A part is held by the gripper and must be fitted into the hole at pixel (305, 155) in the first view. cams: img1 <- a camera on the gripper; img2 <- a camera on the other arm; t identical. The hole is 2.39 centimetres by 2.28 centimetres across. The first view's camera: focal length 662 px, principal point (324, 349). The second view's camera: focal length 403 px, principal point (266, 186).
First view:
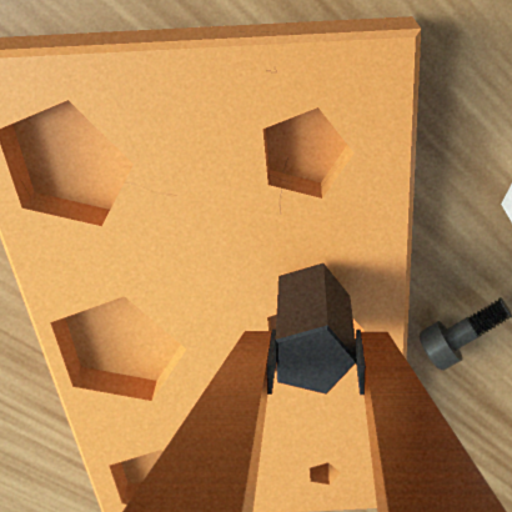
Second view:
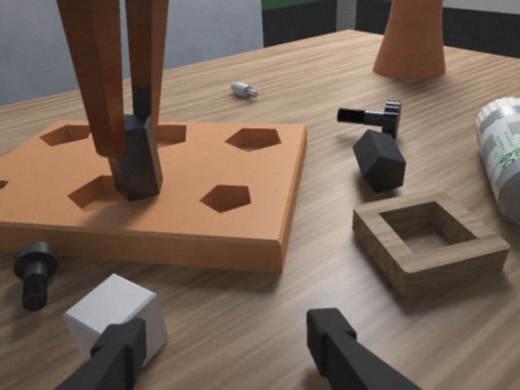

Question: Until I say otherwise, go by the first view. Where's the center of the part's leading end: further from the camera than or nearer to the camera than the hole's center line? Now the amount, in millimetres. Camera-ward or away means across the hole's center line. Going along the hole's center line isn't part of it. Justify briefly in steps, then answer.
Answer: The first view: tip at (310, 294), hole at (305, 155)
The second view: tip at (141, 189), hole at (227, 197)
Let g be the gap along the axis, d the offset away from the first view's camera, and s the offset to the right in the first view
s ≈ 0.3 mm
In the first view it looks 39.0 mm out along the axis: 0.35 g + 0.94 d = 39.0
In the second view it looks 8.7 mm out along the axis: 0.84 g + 0.18 d - 0.51 s = 8.7
Solving: g = 1.8 mm, d = 40.8 mm
Final answer: 40.8 mm further
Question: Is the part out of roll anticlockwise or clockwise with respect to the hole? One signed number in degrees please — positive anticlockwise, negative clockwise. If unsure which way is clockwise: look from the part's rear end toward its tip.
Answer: -3
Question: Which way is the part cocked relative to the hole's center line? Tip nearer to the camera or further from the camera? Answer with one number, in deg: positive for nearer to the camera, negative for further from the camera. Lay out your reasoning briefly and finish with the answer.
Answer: If it were straight, the part would be seen about 32° from end-on
It's seen about 31° from end-on
Its rear end leans 32 - 31 = 1° nearer to the camera, so its tip points further from the camera
Final answer: -1
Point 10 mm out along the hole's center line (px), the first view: (305, 170)
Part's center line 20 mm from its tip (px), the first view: (312, 333)
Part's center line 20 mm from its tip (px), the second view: (132, 150)
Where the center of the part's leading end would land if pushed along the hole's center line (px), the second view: (142, 192)
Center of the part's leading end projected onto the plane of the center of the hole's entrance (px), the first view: (310, 291)
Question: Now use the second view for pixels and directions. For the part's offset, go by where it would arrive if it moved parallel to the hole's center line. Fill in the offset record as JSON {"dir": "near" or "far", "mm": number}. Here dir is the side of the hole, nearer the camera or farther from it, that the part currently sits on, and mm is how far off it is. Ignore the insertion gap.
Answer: {"dir": "far", "mm": 18.2}
